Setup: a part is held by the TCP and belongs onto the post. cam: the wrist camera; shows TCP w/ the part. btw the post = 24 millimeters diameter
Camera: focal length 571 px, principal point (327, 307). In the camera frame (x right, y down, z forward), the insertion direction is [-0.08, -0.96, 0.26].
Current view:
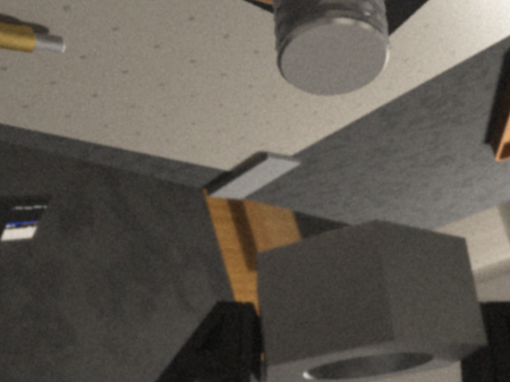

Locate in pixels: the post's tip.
(333, 62)
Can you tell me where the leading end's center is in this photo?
(353, 265)
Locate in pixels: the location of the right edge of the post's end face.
(386, 56)
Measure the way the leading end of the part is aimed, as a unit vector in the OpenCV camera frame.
[-0.12, -0.96, 0.27]
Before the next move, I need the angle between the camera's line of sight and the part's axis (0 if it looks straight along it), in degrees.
71 degrees
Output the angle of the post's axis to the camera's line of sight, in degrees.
52 degrees
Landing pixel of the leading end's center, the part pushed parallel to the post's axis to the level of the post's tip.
(335, 83)
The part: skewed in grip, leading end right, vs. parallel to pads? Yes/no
no
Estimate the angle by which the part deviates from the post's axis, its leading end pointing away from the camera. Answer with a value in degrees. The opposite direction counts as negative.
0
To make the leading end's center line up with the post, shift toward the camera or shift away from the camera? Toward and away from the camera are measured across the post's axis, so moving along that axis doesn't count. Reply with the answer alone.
toward
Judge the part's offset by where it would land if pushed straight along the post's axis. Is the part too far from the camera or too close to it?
Too far from the camera, by 6.7 mm.
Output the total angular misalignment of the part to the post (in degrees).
2 degrees
